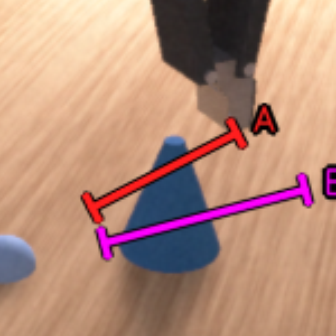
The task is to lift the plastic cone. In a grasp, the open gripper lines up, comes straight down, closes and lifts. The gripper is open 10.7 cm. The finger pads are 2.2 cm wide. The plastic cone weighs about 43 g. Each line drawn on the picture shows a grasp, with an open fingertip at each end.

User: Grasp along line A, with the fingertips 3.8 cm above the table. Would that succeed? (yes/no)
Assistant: yes
